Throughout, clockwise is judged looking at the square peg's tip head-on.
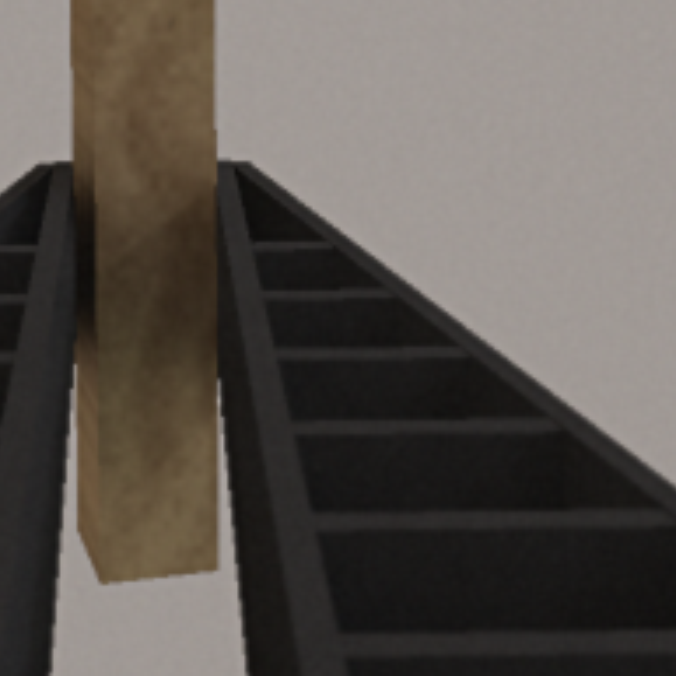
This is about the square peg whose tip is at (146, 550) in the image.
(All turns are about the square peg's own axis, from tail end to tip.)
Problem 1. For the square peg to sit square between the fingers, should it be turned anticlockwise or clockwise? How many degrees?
anticlockwise, 12°
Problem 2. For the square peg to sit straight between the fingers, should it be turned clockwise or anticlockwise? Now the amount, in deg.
anticlockwise, 12°
